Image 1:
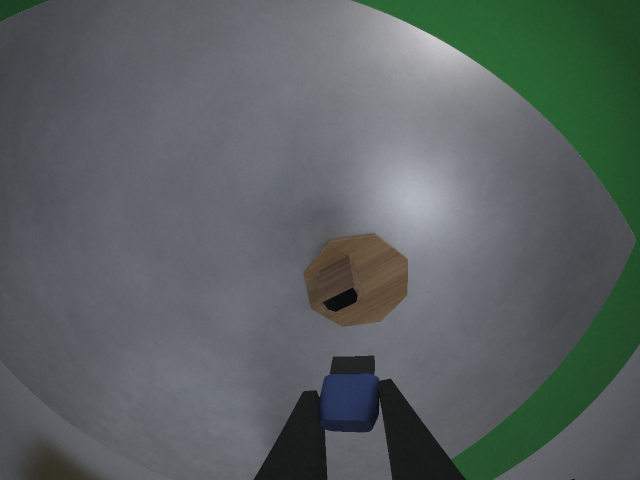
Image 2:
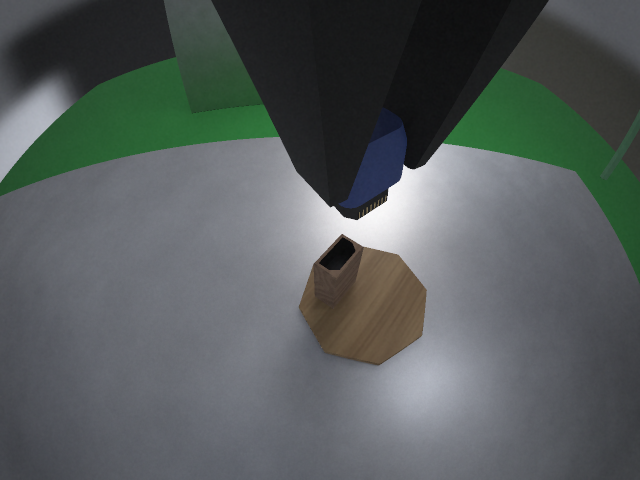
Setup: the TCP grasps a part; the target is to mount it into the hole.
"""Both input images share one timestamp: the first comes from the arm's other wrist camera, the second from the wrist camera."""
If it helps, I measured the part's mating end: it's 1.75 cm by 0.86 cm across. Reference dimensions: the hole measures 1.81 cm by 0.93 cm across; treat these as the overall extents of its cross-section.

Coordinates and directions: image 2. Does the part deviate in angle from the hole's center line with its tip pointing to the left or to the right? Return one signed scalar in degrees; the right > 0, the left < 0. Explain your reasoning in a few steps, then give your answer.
Tip at (364,202)
20 mm back along its center line: (364,157)
If it were straight, that would be at (372,151)
The difference has a component of 7.4 px to the left
At about 3.75 px/mm, that's 7.4 / 3.75 = 2.0 mm
Its rear end leans asin(2.0 / 20) = 6° that way, so its tip points to the right
Answer: 6
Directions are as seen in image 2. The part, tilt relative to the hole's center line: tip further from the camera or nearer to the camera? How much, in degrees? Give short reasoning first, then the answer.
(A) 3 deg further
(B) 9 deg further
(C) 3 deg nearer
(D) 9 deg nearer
If it were straight, the part would be seen about 45° from end-on
It's seen about 36° from end-on
Its rear end leans 45 - 36 = 9° nearer to the camera, so its tip points further from the camera
Answer: B
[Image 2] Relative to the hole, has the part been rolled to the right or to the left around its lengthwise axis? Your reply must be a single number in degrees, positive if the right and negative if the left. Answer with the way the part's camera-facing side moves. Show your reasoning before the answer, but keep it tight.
Across its tip, its midline runs from (342,215) to (384,189)
Matched to the hole, that would run from (348,221) to (377,184)
So it's rolled about 19° to the left
Answer: -19
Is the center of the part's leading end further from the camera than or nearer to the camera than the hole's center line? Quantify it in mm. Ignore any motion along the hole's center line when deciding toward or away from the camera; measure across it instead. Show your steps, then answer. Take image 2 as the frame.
Image 2: tip at (364,202), hole at (339,254)
Image 1: tip at (354,362), hole at (341,301)
Let g be the gap along the axis, d the offset away from image 2's camera, and s the offset to the right in image 2
s ≈ 6.3 mm
In image 2 it looks 17.8 mm out along the axis: 0.55 g + 0.83 d - 0.04 s = 17.8
In image 1 it looks 27.1 mm out along the axis: 0.58 g - 0.64 d + 0.51 s = 27.1
Solving: g = 37.7 mm, d = -3.2 mm
Answer: nearer, 3.2 mm
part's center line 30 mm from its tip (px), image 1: (346,424)
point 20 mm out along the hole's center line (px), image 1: (344,325)
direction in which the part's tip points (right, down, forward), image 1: [0.18, -0.47, 0.87]
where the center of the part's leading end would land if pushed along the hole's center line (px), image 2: (352,263)
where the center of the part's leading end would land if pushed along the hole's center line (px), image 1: (348,310)
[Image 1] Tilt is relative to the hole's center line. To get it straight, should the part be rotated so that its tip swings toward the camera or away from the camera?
Away from the camera
